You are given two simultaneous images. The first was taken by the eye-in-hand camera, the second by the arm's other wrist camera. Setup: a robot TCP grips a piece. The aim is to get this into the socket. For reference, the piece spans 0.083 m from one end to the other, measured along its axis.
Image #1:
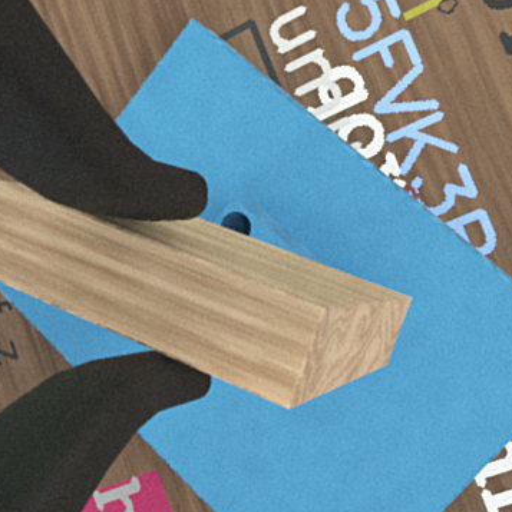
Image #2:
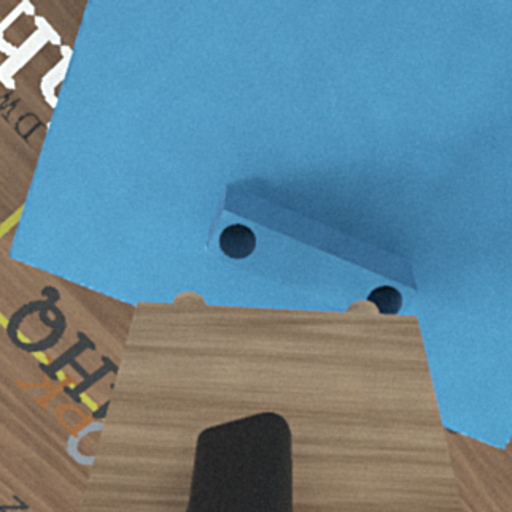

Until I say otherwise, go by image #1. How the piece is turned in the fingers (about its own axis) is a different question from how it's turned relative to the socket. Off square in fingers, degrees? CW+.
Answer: +21.7°

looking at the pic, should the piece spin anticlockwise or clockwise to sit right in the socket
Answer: clockwise

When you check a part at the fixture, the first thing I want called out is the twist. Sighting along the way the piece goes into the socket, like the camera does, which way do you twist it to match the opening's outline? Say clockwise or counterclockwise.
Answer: clockwise

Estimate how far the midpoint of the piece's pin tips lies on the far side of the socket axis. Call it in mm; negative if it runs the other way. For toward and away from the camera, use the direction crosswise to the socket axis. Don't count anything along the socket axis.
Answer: -8

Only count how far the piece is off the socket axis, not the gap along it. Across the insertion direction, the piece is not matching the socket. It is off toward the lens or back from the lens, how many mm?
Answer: Toward the lens, 8 mm.

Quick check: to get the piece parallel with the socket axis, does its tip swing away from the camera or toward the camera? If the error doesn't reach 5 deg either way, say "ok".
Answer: ok
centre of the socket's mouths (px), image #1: [287, 274]
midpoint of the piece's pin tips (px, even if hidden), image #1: [296, 283]
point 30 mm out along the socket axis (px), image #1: [247, 274]
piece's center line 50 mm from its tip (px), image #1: [217, 285]
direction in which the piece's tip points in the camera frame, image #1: [0.37, 0.01, 0.93]
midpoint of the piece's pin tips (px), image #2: [275, 310]
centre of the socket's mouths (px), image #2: [312, 272]
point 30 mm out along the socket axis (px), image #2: [315, 334]
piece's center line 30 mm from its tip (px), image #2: [274, 381]
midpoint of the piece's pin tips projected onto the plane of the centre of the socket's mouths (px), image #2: [276, 273]
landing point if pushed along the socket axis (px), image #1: [318, 283]
